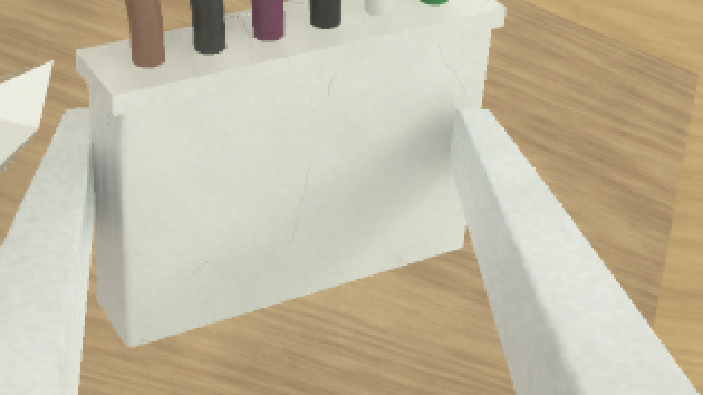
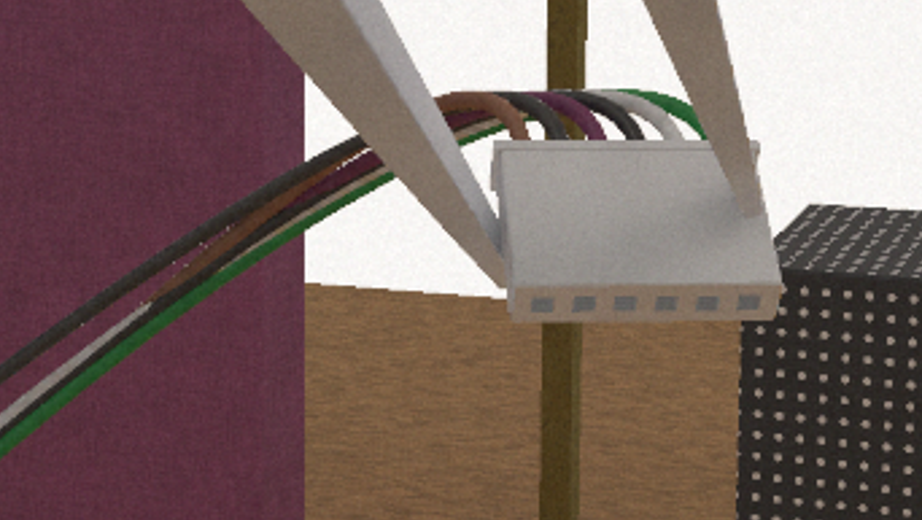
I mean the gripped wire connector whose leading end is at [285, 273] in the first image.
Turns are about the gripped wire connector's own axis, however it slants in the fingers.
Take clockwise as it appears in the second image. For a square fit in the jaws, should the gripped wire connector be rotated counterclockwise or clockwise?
Counterclockwise
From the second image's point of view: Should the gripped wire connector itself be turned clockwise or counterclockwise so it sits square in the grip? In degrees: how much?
Counterclockwise, 25°
